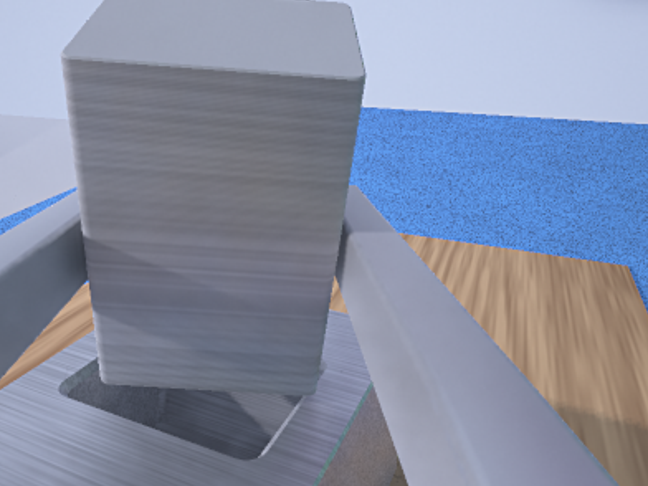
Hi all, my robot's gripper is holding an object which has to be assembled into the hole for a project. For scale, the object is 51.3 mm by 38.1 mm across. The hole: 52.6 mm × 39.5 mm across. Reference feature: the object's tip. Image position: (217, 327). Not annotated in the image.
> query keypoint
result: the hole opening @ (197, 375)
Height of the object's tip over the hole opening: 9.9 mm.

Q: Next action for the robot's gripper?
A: Swing the object's upper end 21 degrees farther from the camera, pivoting on its tip. Twist it 25 degrees clockwise, as seen from its upper end. Shift the object 4.9 mm left and 5.6 mm closer to the camera. Then guide it straight in.

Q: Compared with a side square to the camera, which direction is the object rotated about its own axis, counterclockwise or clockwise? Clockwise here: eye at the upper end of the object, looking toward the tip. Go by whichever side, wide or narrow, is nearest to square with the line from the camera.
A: Clockwise

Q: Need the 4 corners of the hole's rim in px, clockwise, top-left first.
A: (61, 388), (159, 318), (322, 362), (252, 456)

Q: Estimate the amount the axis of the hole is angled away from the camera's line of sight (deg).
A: 58 degrees

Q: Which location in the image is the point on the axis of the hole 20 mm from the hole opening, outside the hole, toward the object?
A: (197, 301)

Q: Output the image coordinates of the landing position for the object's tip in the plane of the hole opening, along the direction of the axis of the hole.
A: (217, 361)

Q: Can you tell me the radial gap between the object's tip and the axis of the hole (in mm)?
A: 7.4 mm
